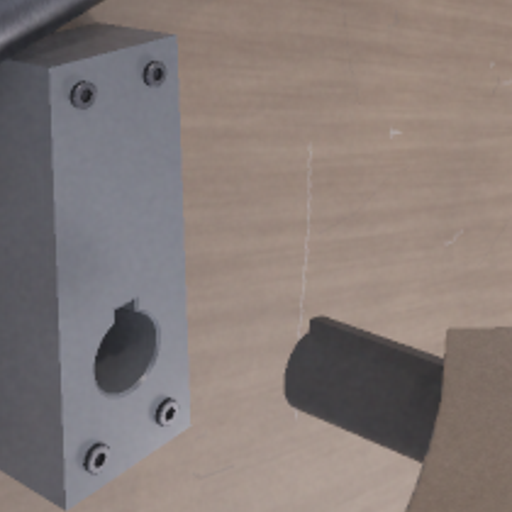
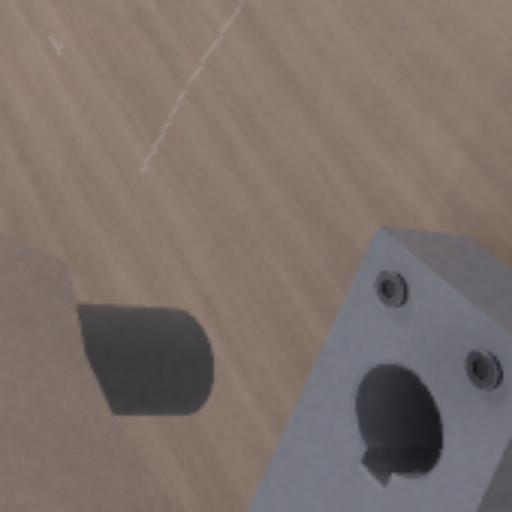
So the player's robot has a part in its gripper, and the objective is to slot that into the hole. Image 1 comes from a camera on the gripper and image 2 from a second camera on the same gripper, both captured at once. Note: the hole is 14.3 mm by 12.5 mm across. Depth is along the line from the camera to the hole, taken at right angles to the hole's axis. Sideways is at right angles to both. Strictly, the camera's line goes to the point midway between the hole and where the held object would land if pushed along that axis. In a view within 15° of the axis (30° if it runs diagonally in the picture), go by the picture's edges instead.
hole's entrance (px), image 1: [128, 353]
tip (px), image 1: [308, 368]
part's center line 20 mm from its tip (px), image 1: [411, 409]
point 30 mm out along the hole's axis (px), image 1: [258, 411]
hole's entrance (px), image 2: [395, 419]
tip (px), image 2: [178, 360]
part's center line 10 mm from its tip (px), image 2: [121, 359]
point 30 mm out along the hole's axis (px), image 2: [244, 421]
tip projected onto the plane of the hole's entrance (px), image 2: [327, 364]
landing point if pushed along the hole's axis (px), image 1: [179, 316]

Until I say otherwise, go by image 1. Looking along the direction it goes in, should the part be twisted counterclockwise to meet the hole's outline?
Yes.

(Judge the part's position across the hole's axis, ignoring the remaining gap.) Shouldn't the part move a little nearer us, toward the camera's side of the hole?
Yes

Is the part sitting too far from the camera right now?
Yes

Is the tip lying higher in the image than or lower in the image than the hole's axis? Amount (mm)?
higher, 8 mm

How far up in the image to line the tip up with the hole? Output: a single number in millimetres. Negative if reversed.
-8

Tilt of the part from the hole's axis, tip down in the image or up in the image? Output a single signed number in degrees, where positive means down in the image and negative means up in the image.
0
